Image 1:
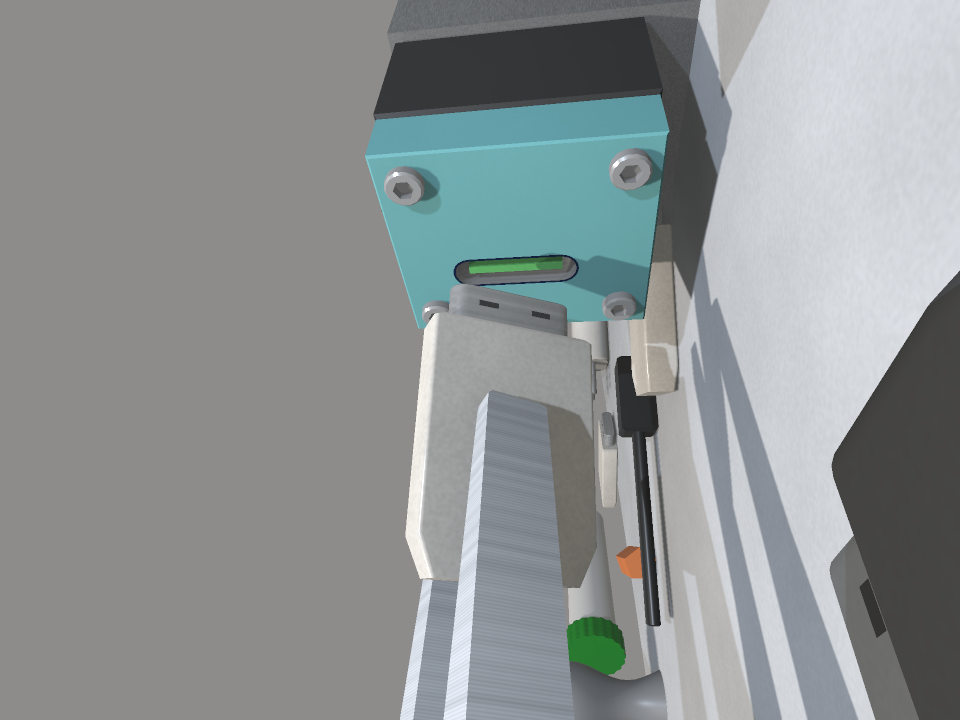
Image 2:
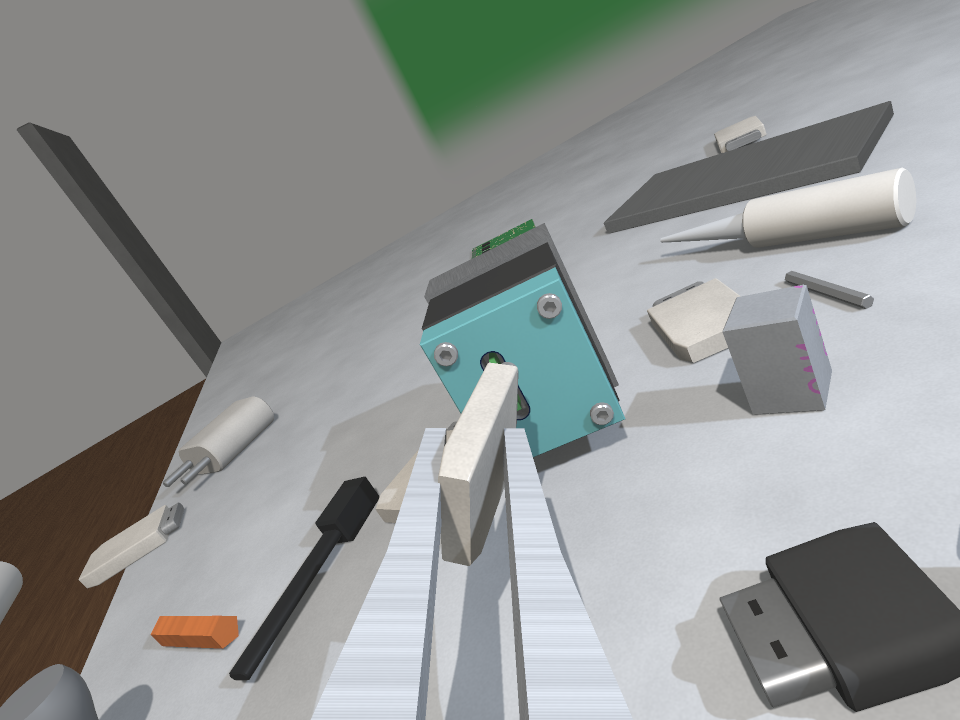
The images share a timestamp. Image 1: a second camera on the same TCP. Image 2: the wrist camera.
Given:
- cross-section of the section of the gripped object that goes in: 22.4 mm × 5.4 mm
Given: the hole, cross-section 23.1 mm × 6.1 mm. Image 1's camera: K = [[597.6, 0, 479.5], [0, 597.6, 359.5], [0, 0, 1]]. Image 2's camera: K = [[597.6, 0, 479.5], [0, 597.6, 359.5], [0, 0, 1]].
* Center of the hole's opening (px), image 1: x=515, y=270
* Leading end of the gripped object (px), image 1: x=510, y=300
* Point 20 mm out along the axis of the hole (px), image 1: x=513, y=352
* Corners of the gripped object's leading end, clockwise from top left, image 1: x=456, y=280, x=571, y=305, x=558, y=317, x=447, y=294
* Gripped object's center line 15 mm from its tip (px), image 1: x=507, y=377
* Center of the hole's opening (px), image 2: x=505, y=386
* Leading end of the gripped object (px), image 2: x=508, y=397
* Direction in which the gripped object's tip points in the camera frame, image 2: [0.26, -0.48, 0.84]
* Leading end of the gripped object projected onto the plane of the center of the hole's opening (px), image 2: x=507, y=383
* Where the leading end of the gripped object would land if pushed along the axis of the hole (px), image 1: x=511, y=267
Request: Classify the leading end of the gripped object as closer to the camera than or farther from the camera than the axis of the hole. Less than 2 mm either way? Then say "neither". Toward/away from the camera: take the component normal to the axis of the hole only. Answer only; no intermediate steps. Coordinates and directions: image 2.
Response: neither
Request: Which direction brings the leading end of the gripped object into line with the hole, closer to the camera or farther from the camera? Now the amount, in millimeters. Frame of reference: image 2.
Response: Farther, 1.0 mm
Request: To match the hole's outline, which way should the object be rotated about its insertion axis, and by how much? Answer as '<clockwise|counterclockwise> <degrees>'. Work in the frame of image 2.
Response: counterclockwise 27.6
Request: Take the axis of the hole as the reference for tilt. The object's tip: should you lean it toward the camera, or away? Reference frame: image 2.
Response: away
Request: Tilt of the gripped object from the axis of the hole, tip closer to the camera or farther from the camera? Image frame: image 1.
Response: Closer
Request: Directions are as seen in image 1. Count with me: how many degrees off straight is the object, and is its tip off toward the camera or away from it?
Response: 15.5 degrees, toward the camera.
